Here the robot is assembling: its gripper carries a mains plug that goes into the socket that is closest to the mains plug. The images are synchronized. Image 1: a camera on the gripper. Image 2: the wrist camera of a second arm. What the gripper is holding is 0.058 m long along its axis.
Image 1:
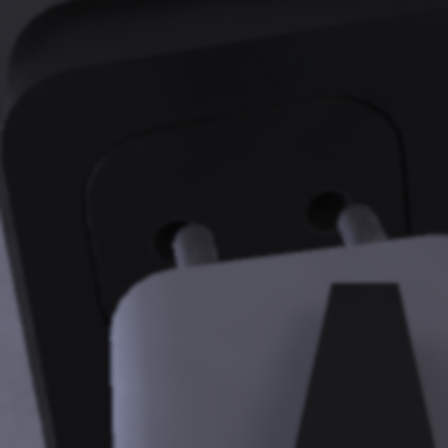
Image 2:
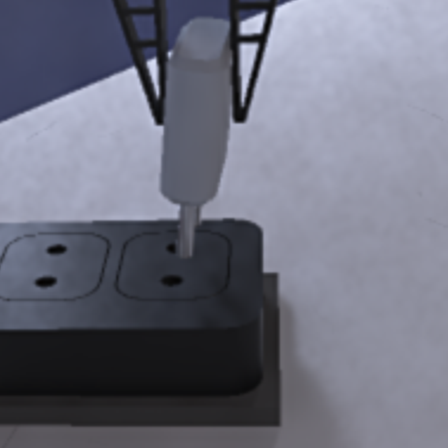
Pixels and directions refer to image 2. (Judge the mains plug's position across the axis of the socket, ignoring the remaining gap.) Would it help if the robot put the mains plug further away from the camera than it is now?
Yes

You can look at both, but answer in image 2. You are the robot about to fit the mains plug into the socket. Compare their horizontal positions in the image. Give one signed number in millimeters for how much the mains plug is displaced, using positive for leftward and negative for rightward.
-4.4 mm

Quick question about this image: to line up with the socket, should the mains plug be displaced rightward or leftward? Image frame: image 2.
It should be displaced leftward.

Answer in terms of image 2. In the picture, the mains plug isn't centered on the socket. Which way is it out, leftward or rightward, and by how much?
Rightward, 4.4 mm

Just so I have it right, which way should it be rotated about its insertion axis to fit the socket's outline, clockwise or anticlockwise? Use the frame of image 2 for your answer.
Anticlockwise

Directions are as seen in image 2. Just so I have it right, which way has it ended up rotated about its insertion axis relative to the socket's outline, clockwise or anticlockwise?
Clockwise

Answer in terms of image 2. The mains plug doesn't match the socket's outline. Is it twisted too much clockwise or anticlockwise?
clockwise

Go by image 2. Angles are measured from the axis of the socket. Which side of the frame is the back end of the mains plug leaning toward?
Right

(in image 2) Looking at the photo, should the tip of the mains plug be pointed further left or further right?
It should be pointed further right.
